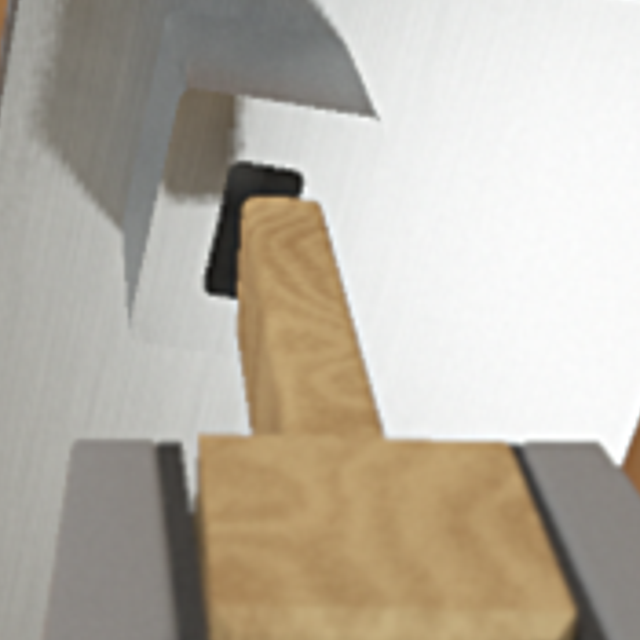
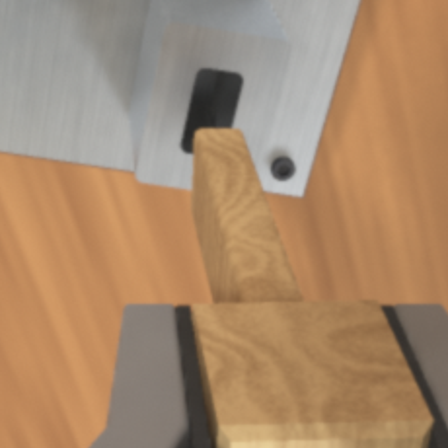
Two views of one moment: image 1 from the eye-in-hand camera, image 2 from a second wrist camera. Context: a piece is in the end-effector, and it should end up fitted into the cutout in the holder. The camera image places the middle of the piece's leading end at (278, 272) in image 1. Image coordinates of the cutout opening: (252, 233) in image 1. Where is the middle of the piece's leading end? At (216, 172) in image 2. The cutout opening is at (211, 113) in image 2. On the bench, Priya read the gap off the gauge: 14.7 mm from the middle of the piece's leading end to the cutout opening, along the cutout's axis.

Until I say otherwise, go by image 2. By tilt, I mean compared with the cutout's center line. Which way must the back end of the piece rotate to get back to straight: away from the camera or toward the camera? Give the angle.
Toward the camera, 2°
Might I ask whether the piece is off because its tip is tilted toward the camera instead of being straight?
Yes
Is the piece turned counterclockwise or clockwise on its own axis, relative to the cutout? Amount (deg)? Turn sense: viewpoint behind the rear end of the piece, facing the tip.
10 deg counterclockwise
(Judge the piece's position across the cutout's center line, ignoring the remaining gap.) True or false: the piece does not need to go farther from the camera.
True
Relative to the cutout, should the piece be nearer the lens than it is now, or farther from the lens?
Nearer
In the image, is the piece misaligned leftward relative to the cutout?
Yes
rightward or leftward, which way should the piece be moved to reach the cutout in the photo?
rightward
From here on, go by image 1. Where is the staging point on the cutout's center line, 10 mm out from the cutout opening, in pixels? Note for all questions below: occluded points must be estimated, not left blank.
(263, 278)
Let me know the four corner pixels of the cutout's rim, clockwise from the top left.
(231, 158), (308, 171), (273, 306), (199, 294)
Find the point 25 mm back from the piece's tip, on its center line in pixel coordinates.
(305, 404)
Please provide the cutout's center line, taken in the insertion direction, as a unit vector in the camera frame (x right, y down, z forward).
[0.02, -0.50, 0.87]
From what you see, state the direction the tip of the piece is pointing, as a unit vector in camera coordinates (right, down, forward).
[0.04, -0.47, 0.88]
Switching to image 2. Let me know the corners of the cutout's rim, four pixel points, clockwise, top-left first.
(197, 66), (245, 73), (224, 159), (178, 152)
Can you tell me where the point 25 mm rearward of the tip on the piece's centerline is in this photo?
(243, 264)
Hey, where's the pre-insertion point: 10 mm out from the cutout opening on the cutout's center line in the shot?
(218, 140)
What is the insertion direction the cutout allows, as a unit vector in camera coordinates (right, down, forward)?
[-0.02, -0.53, 0.85]
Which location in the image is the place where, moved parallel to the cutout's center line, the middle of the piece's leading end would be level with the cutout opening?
(205, 131)
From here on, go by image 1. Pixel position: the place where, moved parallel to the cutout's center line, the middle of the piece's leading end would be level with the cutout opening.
(262, 206)
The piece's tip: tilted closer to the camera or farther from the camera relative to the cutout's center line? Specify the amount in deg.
2 deg farther
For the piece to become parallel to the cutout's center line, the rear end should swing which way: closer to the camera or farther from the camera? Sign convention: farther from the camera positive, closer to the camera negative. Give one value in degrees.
2
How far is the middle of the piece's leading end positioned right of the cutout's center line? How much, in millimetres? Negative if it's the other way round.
1.4
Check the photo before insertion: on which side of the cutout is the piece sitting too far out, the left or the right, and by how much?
The right, 1.4 mm
